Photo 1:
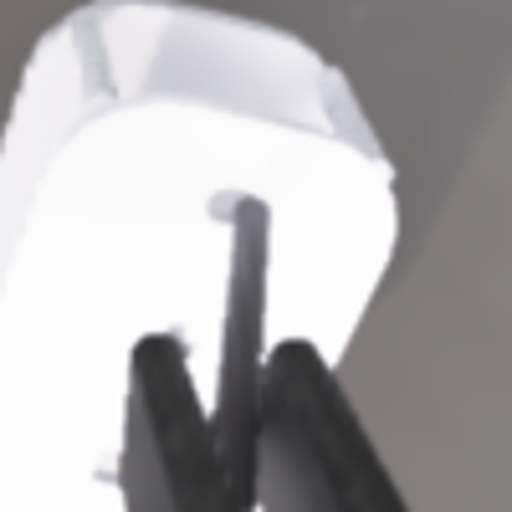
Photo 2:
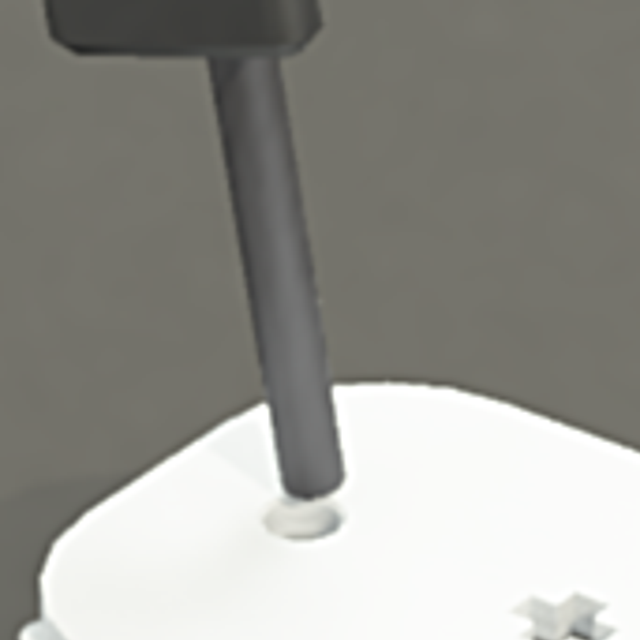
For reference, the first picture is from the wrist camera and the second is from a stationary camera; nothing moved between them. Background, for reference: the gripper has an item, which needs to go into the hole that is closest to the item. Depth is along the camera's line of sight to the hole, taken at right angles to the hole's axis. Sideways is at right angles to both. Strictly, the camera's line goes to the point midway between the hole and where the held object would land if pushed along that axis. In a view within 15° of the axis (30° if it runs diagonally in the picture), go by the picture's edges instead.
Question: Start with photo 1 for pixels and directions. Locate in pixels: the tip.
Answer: (253, 213)
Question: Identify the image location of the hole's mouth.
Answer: (229, 207)
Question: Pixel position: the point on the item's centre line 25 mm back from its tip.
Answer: (245, 304)
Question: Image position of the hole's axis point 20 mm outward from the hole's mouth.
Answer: (256, 289)
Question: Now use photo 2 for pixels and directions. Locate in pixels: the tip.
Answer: (313, 477)
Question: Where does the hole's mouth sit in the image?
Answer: (302, 516)
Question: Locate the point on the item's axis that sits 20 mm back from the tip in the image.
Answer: (280, 283)
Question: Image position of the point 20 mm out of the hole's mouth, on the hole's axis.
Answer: (307, 293)
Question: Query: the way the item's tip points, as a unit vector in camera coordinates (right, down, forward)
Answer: [0.11, 0.87, 0.48]
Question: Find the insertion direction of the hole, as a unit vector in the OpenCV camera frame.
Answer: [-0.03, 0.95, 0.31]
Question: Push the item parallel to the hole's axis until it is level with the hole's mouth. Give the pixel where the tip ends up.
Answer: (312, 498)
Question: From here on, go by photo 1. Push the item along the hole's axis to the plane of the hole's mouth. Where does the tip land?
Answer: (250, 205)
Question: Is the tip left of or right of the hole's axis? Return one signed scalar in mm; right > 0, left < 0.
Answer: 2.9
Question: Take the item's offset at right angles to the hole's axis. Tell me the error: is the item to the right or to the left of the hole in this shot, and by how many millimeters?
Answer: To the right, 2.9 millimeters
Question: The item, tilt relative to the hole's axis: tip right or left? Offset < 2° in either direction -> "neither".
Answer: Right
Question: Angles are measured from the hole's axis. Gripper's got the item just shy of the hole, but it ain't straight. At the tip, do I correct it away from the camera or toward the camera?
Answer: Toward
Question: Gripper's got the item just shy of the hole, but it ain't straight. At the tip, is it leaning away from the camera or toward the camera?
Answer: Away
